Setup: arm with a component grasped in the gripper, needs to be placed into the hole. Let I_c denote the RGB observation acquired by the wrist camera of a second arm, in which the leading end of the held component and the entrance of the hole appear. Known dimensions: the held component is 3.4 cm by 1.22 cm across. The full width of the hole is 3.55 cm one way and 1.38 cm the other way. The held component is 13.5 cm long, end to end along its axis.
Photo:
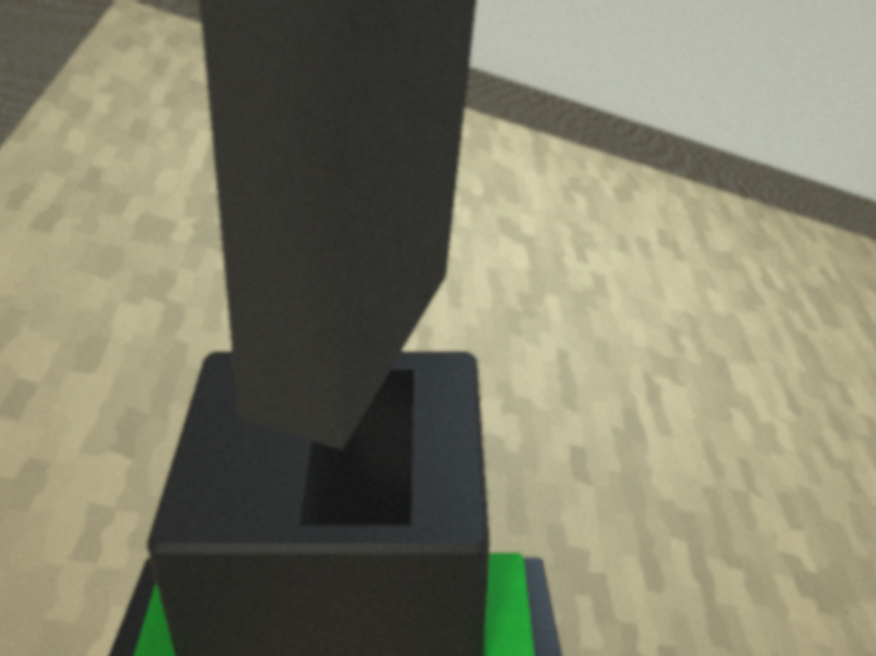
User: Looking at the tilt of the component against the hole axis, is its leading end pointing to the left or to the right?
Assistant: left

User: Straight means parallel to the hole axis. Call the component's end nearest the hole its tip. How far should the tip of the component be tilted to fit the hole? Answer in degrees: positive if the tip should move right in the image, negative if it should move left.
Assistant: +4°

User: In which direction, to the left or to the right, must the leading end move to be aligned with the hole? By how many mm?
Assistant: right, 0.8 mm

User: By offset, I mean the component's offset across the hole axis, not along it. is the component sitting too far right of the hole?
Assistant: no

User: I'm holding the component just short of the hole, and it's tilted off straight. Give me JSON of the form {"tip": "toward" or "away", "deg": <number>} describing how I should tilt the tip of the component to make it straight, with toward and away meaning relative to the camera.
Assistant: {"tip": "toward", "deg": 8}

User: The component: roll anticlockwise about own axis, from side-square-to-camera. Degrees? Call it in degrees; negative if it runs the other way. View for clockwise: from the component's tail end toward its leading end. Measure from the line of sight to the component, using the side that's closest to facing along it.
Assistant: -22

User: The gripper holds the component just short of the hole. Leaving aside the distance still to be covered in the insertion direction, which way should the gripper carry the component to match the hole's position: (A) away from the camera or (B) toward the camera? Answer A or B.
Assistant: A

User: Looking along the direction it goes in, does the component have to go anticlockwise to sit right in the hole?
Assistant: Yes

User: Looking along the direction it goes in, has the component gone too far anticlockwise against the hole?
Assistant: No

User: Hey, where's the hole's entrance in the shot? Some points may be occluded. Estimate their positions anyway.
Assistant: (362, 440)

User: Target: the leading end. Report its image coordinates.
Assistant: (350, 341)

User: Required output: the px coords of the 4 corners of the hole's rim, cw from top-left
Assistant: (321, 369), (414, 369), (411, 525), (299, 525)

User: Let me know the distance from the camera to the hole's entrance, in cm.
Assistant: 13.7 cm

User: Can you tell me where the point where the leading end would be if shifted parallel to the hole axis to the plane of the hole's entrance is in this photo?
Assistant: (358, 472)

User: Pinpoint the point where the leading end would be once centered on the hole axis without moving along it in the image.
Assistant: (355, 310)
